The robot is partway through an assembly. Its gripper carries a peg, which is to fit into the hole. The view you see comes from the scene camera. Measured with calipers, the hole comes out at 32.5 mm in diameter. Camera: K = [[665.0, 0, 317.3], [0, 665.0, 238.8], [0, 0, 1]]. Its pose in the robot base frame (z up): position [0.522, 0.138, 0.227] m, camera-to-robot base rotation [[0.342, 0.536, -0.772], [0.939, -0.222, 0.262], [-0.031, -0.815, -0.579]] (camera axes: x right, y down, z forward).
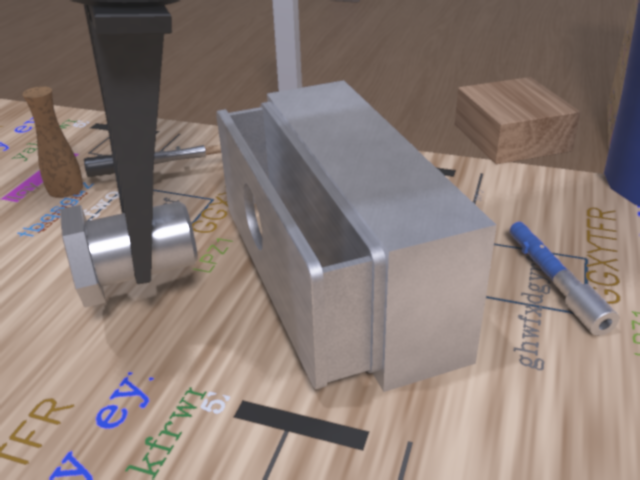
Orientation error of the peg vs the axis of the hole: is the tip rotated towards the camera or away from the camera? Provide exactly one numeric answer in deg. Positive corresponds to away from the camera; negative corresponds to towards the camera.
0
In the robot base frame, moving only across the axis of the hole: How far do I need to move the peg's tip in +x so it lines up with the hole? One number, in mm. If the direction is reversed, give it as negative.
-1
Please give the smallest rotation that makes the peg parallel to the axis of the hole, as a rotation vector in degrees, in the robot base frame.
[0, 0, 0]
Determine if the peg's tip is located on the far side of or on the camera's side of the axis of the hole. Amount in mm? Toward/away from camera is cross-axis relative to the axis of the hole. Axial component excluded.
Unclear from this view: probably between 8 mm to the camera's side and 4 mm to the far side. A closer look or another angle would help.
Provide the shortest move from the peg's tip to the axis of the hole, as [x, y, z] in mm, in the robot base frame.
[-1.0, 0.0, 0.1]
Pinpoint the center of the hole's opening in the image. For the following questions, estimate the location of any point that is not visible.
[252, 217]
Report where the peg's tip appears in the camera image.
[191, 232]
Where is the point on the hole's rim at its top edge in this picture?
[245, 183]
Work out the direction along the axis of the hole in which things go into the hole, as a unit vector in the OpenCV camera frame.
[0.94, -0.22, 0.26]
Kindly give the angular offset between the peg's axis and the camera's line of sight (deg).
85
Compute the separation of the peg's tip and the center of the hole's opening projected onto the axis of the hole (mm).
30
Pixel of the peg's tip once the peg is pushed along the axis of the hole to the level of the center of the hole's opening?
[253, 218]
